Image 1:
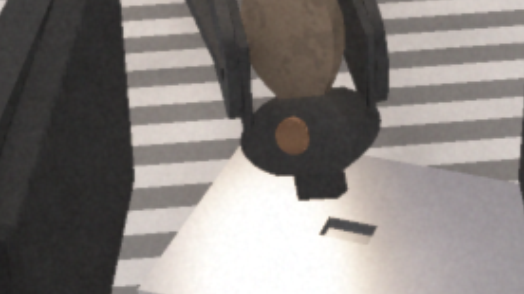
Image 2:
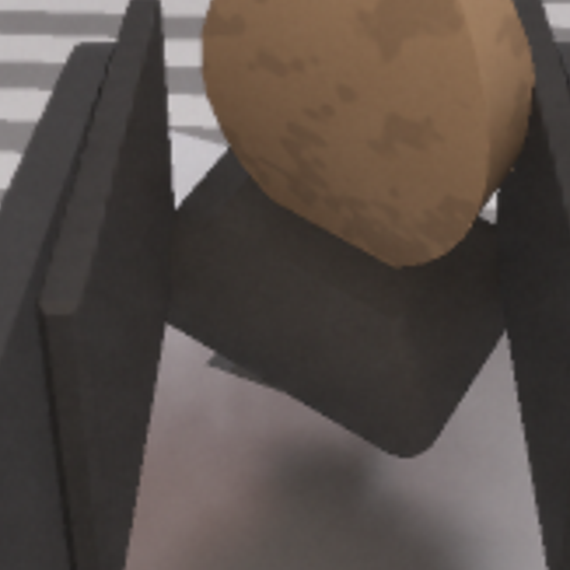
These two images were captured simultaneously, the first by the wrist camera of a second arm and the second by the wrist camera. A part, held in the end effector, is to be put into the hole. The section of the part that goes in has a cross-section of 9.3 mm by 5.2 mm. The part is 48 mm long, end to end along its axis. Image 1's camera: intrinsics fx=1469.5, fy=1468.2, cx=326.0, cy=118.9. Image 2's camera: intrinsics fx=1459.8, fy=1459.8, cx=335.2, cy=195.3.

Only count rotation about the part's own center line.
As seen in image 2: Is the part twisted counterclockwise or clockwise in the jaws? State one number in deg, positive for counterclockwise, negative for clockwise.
-31
